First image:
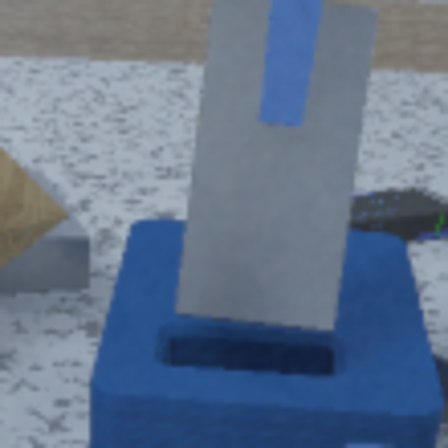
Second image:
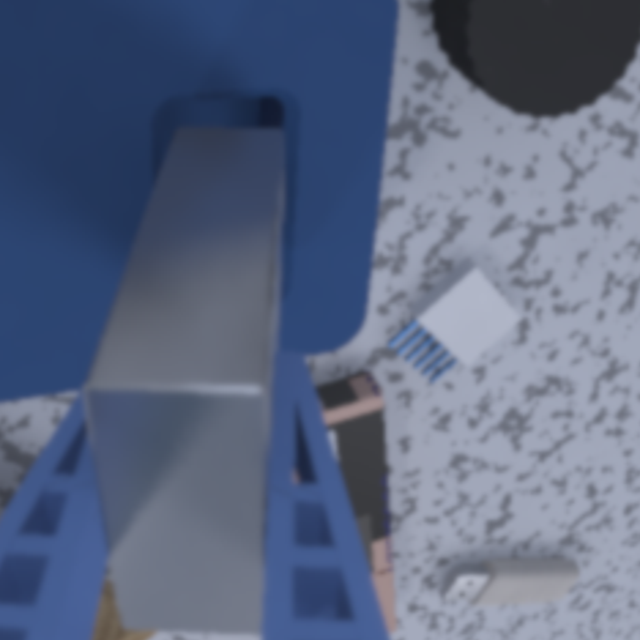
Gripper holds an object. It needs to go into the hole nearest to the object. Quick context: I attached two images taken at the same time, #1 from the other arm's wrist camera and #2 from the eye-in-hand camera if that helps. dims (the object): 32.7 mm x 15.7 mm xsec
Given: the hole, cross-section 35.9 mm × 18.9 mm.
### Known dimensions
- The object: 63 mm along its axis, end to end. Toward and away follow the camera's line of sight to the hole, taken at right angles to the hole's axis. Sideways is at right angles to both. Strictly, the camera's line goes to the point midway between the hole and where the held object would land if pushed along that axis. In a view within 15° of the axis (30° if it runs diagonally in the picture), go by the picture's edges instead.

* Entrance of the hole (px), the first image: (250, 349)
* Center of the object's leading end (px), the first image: (252, 320)
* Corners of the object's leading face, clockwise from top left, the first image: (178, 309), (325, 326), (331, 332), (176, 314)
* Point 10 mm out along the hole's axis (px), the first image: (254, 304)
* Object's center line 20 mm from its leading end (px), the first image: (265, 223)
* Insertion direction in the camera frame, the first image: [-0.03, 0.86, 0.51]
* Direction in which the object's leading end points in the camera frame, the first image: [-0.11, 0.97, 0.23]
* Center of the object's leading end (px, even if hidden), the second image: (230, 228)
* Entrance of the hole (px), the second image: (226, 209)
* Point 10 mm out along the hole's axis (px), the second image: (241, 239)
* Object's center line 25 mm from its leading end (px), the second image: (216, 313)
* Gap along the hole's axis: 6.2 mm
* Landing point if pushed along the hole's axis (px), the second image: (221, 210)
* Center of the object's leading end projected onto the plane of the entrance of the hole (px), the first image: (250, 347)
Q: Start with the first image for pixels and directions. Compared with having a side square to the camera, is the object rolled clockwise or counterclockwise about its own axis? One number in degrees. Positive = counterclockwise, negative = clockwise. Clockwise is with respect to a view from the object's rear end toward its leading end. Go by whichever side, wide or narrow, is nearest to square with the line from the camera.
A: 2.5
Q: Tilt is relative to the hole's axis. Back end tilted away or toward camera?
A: away
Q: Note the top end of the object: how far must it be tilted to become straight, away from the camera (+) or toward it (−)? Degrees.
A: -17.8°
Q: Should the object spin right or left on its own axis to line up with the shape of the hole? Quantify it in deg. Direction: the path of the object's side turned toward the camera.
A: 0.7° left
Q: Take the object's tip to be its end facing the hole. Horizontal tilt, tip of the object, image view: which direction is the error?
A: Left
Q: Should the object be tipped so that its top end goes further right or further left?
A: left
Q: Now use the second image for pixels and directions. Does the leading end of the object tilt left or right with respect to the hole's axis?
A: Right
